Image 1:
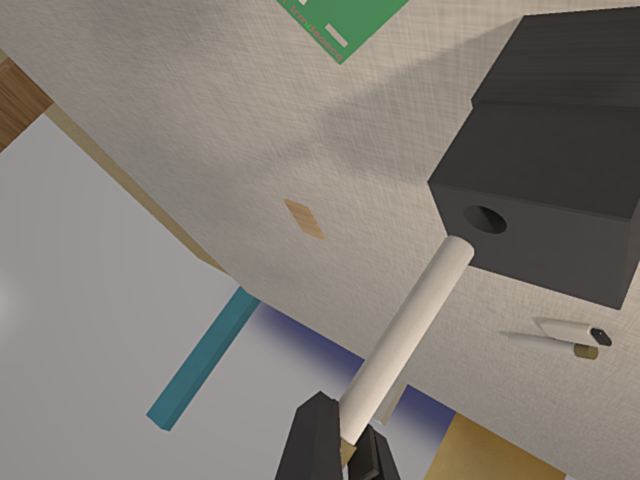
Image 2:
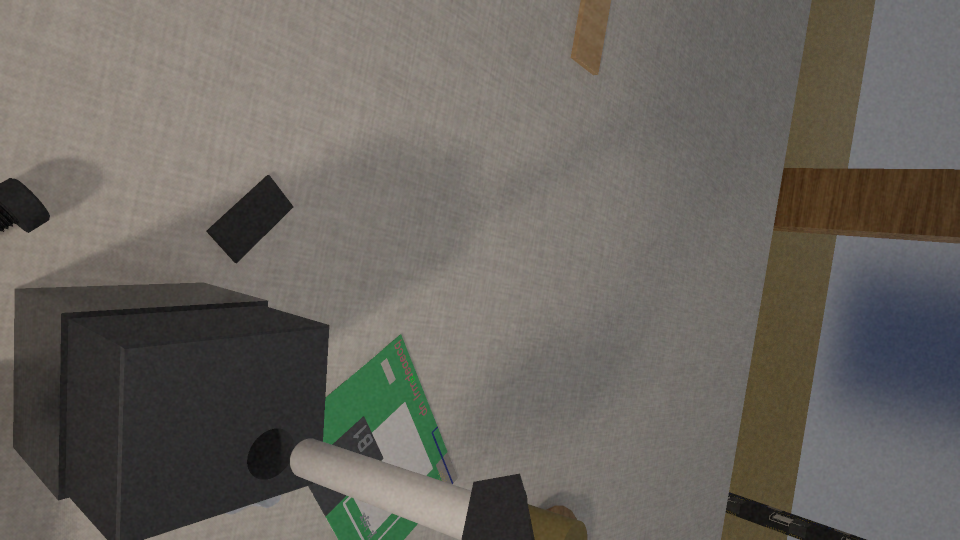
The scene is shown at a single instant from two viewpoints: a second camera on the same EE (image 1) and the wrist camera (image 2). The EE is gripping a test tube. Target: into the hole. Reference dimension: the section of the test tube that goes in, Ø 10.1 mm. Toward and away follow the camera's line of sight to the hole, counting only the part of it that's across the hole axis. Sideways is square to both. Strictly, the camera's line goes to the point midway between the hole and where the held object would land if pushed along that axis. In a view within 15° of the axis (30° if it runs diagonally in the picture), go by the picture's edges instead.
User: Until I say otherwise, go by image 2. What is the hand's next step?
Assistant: Swing the test tube's tail end 5.8° down in the image and 2.1° closer to the camera, pivoting on its tip. Shift the test tube 3.4 mm down in the image and 2.0 mm closer to the camera. Then push it straight in.
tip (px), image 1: [460, 244]
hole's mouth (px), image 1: [484, 219]
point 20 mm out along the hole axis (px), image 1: [456, 271]
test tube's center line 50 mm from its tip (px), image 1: [373, 380]
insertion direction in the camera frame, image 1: [0.54, -0.78, 0.31]
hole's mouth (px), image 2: [271, 453]
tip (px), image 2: [304, 456]
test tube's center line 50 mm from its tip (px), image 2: [451, 509]
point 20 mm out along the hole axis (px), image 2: [313, 478]
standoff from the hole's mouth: 9.9 mm
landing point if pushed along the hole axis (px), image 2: [283, 445]
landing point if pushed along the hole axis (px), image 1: [474, 220]
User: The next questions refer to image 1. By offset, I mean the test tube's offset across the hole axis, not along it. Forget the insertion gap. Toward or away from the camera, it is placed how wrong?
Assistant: Too far away from the camera
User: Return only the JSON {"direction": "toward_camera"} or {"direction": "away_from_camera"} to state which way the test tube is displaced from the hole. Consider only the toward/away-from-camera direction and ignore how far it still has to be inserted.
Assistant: {"direction": "away_from_camera"}
